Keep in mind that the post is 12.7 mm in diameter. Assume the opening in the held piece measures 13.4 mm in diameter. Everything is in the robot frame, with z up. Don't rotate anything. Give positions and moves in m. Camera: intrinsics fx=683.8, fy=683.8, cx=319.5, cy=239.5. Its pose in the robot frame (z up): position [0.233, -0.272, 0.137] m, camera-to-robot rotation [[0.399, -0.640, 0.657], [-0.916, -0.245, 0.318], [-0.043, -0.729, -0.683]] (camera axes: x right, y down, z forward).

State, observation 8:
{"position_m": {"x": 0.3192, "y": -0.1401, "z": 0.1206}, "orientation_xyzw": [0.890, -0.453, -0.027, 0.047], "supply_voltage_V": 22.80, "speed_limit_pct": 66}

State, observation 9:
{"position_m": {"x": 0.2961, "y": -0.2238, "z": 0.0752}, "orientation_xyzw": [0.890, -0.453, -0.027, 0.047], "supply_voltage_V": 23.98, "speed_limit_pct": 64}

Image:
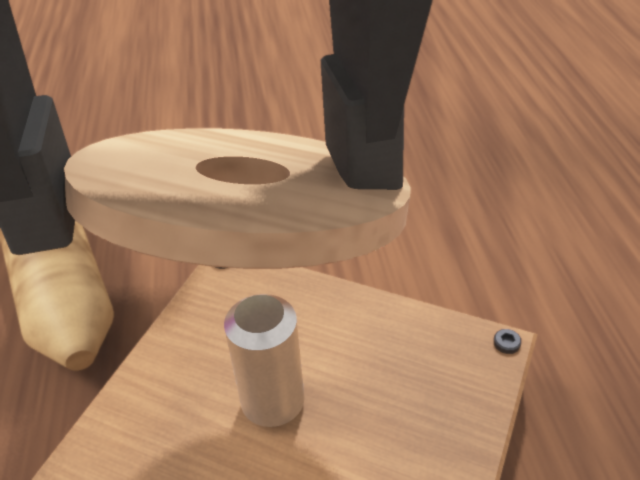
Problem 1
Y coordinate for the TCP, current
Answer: -0.2238 m

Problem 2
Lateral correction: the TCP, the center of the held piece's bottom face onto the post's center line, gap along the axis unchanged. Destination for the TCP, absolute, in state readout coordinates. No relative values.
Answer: {"x": 0.2967, "y": -0.2233, "z": 0.0752}
